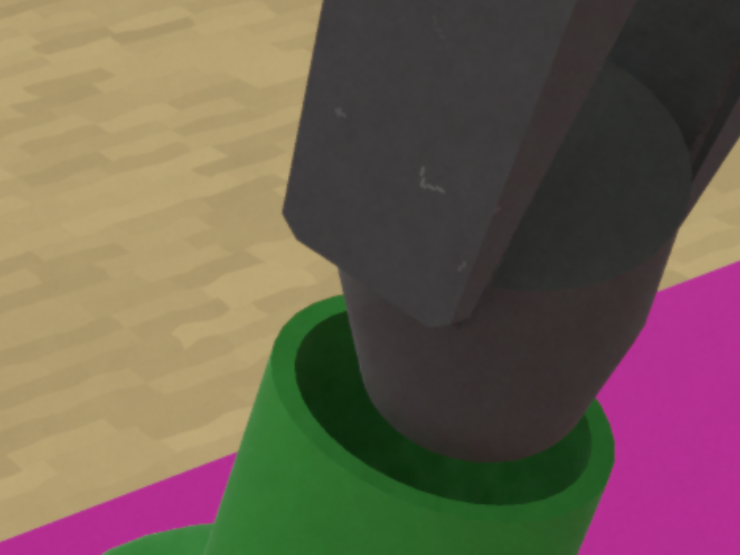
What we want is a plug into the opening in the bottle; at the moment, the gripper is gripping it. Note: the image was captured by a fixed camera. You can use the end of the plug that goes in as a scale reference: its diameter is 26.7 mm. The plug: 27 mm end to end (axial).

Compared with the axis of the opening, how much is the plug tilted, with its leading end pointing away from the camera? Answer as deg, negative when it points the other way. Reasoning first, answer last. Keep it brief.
If it were straight, the plug would be seen about 56° from end-on
It's seen about 39° from end-on
Its tail end leans 56 - 39 = 17° closer to the camera, so its leading end points farther from the camera
Final answer: 17
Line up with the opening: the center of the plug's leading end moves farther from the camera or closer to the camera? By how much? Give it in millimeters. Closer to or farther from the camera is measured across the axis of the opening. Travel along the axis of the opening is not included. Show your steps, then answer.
Leading end at (475, 368), opening at (443, 401)
Gap along the axis ≈ 4.9 mm
Pushed straight in, it lands at (459, 411)
Its miss has a component of 3.8 px closer to the camera
Scale that way ≈ 6.44 px/mm
Offset = 3.8 / 6.44 = 0.6 mm
Final answer: 0.6 mm farther
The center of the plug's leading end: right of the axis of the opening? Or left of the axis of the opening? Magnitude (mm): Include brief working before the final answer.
Leading end at (475, 368), opening at (443, 401)
Gap along the axis ≈ 4.9 mm
Pushed straight in, it lands at (459, 411)
Its miss has a component of 18.2 px right
Scale that way ≈ 11.44 px/mm
Offset = 18.2 / 11.44 = 1.6 mm
Final answer: 1.6 mm right
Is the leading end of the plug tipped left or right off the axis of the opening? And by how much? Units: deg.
6 degrees right
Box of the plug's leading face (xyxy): [360, 279, 590, 462]
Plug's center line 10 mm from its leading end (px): (489, 294)
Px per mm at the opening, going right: 11.4
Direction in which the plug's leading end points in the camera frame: [-0.05, 0.72, 0.70]
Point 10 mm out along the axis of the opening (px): (477, 311)
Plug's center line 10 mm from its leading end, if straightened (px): (509, 276)
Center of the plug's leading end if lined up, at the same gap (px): (459, 358)
